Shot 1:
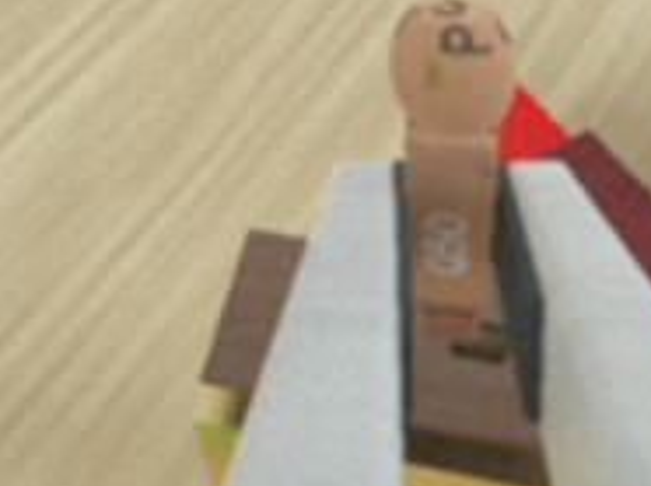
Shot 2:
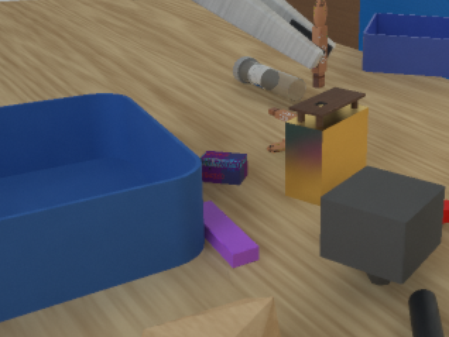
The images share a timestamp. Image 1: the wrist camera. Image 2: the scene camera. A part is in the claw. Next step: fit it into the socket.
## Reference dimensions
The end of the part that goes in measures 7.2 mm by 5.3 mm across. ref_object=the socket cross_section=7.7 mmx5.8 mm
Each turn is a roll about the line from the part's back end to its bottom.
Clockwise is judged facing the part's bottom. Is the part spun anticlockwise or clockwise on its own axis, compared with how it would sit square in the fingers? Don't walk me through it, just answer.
Anticlockwise
